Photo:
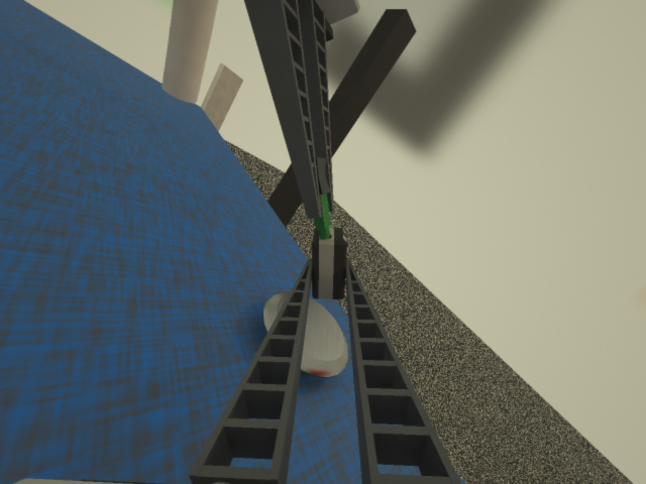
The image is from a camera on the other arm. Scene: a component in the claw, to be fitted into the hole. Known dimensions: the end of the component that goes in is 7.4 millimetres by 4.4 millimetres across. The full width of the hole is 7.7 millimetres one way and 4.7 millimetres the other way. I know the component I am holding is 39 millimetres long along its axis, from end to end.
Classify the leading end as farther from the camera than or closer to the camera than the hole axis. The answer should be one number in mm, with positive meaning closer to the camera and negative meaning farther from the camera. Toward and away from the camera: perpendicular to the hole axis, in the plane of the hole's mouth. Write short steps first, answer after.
Leading end at [325, 237], hole at [327, 236]
Gap along the axis ≈ 1.0 mm
Pushed straight in, it lands at [325, 239]
Its miss has a component of 3.3 px closer to the camera
Scale that way ≈ 0.58 px/mm
Offset = 3.3 / 0.58 = 5.7 mm
Answer: 5.7
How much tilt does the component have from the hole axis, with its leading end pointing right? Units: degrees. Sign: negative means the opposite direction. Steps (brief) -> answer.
Leading end at [325, 237]
10 mm back along its center line: [322, 219]
If it were straight, that would be at [325, 219]
The difference has a component of 3.2 px left
At about 1.94 px/mm, that's 3.2 / 1.94 = 1.6 mm
Its rear end leans asin(1.6 / 10) = 9° that way, so its leading end points right
Answer: 9
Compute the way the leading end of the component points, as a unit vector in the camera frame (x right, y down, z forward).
[0.15, 0.96, 0.23]
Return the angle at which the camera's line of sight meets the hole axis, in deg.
72 deg
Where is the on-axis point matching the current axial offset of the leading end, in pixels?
[327, 234]
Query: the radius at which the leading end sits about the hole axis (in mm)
5.8 mm
